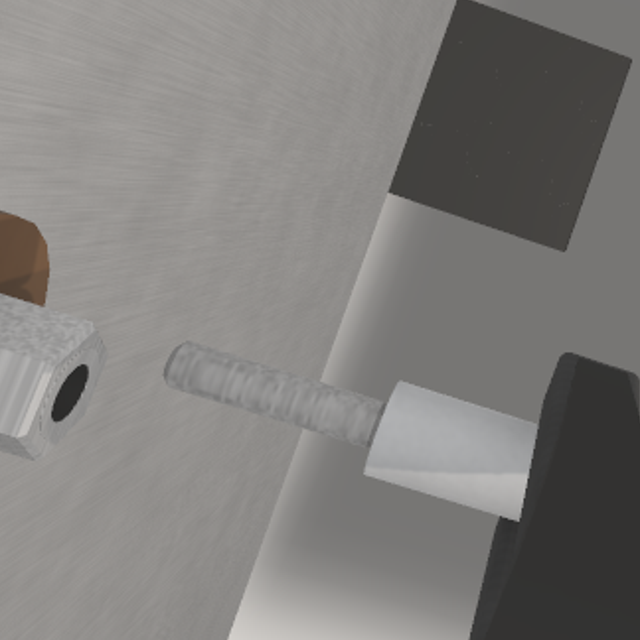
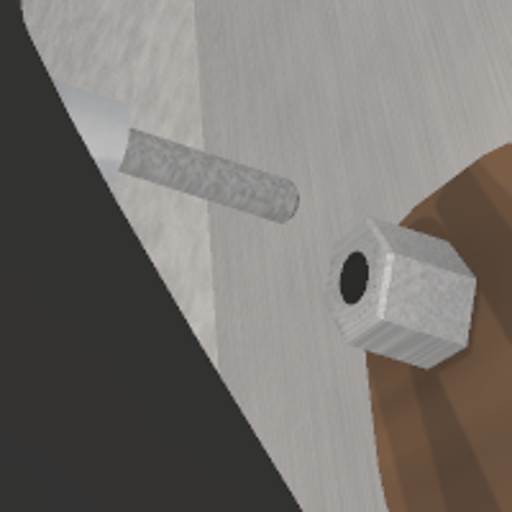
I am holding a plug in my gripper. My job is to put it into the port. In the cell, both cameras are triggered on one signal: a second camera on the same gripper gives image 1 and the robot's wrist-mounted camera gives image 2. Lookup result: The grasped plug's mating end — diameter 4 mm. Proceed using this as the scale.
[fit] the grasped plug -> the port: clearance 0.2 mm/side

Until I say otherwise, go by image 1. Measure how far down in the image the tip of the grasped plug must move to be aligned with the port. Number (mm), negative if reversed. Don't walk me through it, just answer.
4.4
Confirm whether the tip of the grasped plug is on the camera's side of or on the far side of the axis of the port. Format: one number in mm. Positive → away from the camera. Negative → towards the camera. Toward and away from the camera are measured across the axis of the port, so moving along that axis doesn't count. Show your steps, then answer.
Image 1: leading end at x=172, y=361, port at x=70, y=392
Image 2: leading end at x=290, y=203, port at x=354, y=277
Let g be the gap along the axis, d the offset away from image 1's camera, and s the offset downward in image 1
s ≈ -4.4 mm
In image 1 it looks 5.8 mm out along the axis: 0.94 g + 0.35 d + 0.01 s = 5.8
In image 2 it looks -4.6 mm across the axis (down is positive): -0.94 d - 0.33 s = -4.6
Solving: g = 3.8 mm, d = 6.4 mm
Answer: 6.4
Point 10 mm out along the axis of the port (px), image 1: x=203, y=433
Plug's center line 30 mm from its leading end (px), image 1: x=517, y=468
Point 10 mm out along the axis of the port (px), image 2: x=249, y=244
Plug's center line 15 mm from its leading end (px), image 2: x=141, y=155
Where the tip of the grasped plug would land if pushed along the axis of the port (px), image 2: x=328, y=215
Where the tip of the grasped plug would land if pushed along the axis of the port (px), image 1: x=126, y=347
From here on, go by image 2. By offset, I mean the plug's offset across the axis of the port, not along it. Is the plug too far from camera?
Yes
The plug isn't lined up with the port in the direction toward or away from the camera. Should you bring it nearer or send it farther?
Nearer
